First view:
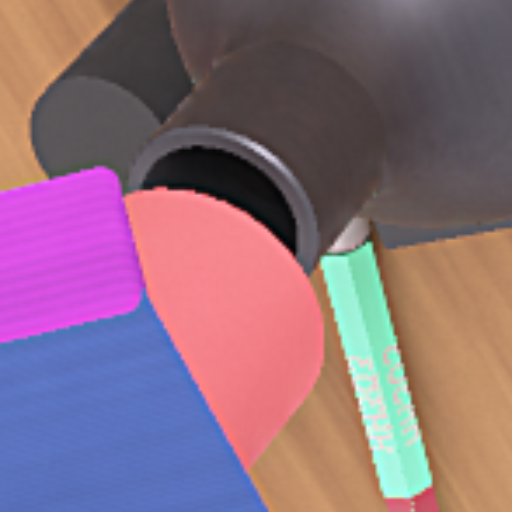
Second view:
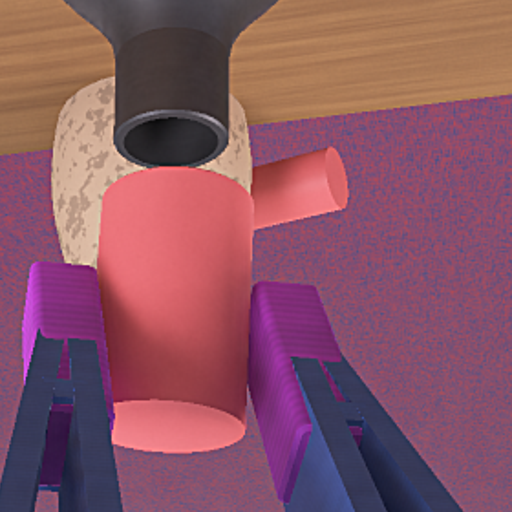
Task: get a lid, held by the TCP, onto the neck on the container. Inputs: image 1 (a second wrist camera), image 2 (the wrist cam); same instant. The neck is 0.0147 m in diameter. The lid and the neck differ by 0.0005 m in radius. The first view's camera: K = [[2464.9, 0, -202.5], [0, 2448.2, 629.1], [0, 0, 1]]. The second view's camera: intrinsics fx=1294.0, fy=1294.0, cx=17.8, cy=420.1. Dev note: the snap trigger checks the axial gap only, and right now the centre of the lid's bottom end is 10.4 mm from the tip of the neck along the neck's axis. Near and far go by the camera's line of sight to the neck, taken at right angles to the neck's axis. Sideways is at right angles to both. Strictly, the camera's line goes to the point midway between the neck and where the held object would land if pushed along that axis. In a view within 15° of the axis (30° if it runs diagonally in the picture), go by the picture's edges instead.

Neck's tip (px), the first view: [217, 221]
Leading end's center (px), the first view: [196, 310]
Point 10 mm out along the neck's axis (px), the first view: [152, 300]
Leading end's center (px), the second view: [177, 203]
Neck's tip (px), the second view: [170, 142]
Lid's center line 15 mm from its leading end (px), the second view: [170, 315]
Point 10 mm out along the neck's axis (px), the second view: [170, 212]
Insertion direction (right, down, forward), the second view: [0.05, -0.95, 0.32]
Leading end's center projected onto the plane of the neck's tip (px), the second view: [178, 129]
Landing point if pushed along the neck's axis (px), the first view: [262, 227]

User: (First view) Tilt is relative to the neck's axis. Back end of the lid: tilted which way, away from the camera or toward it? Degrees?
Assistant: Toward the camera, 2°

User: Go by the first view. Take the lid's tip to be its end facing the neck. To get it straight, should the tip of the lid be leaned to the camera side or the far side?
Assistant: Lean it 2° to the camera side.

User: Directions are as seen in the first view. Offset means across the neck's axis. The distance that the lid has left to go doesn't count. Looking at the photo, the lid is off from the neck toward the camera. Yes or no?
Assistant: Yes

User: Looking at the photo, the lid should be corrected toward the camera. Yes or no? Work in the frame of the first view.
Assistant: No
